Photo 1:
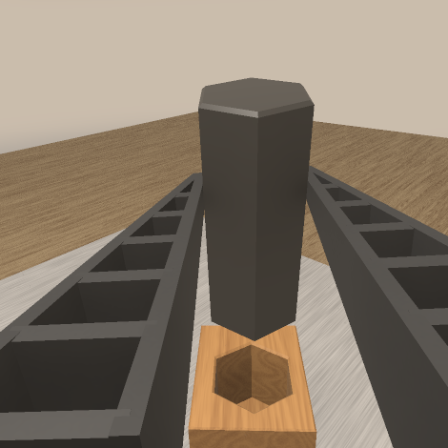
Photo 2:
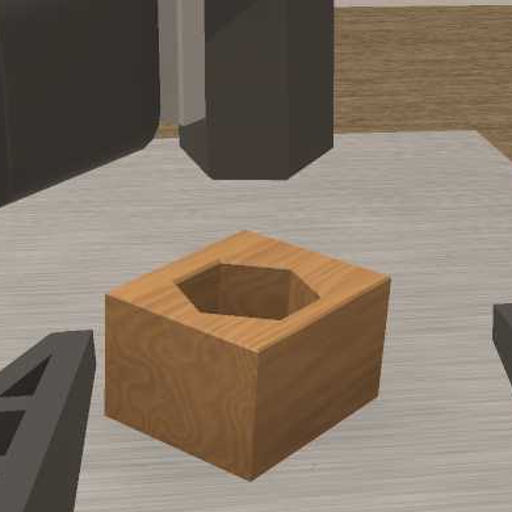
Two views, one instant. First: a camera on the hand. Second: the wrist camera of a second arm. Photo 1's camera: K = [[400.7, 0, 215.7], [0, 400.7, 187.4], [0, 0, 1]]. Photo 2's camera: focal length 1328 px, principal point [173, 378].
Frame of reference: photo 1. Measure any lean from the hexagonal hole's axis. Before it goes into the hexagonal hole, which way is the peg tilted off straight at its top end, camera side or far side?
Camera side
